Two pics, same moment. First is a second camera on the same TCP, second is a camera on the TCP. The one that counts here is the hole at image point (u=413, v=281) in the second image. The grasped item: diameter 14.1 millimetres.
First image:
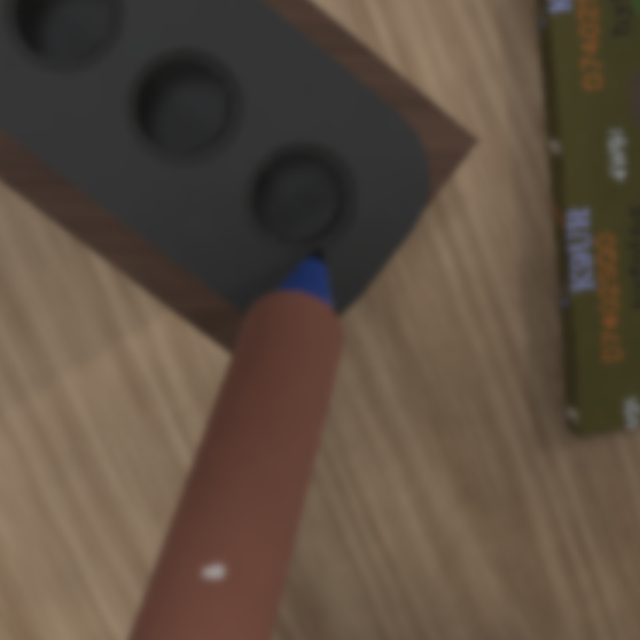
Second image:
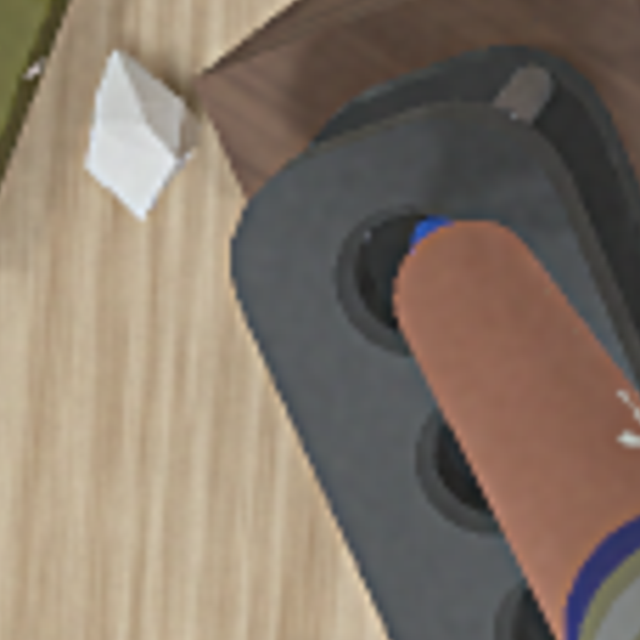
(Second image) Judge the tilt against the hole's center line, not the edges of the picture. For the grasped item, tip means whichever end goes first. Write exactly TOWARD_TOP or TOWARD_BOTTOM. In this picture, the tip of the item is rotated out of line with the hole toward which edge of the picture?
TOWARD_BOTTOM
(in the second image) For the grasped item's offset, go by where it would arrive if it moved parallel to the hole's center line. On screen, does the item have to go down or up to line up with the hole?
Down
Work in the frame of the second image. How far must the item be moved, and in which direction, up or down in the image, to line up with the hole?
7.8 mm down
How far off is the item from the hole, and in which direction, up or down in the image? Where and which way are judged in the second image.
7.8 mm up
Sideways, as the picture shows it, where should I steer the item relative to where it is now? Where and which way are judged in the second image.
Further left
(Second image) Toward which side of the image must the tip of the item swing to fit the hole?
Right
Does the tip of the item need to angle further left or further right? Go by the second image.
Further right
